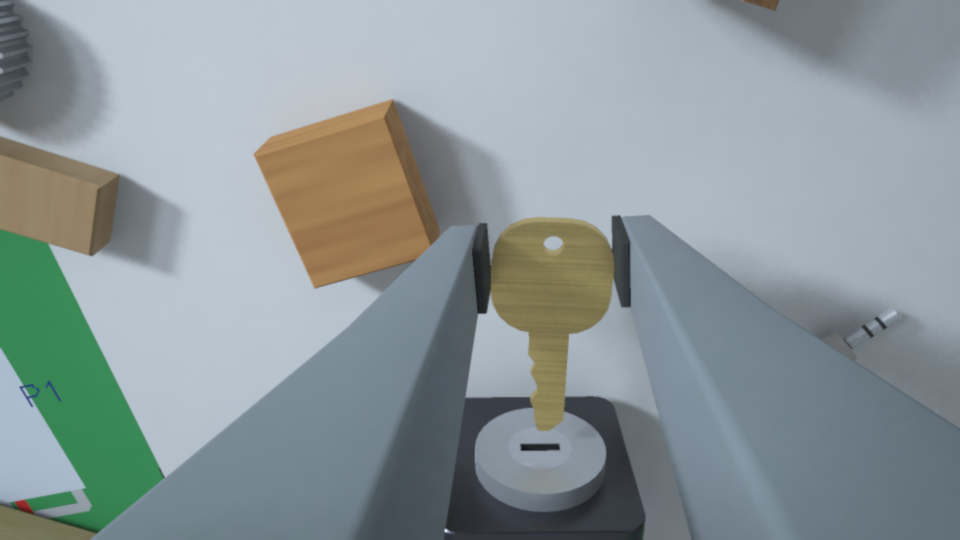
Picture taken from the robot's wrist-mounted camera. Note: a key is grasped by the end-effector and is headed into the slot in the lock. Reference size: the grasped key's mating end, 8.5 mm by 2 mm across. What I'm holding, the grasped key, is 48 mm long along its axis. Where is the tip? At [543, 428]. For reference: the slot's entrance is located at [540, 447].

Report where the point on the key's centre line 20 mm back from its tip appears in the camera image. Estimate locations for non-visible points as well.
[547, 348]

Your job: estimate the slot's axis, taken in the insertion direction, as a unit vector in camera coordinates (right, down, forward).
[0.01, 0.90, 0.43]

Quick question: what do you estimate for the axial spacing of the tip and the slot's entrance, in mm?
6.4

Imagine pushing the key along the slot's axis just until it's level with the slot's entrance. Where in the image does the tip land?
[542, 451]

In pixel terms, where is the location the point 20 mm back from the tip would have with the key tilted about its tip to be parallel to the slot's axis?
[545, 350]

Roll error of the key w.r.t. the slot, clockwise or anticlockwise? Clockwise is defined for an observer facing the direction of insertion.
Clockwise

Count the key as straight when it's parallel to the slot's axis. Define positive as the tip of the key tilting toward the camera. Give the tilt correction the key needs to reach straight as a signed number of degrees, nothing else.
-3

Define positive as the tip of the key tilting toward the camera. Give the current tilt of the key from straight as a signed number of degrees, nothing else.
3

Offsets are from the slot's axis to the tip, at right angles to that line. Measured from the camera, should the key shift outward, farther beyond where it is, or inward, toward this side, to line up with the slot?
Outward

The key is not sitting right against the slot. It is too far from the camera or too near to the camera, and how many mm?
Too near to the camera, by 1.3 mm.

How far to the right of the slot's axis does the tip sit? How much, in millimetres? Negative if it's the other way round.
0.5

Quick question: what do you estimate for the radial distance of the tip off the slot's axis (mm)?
1.4
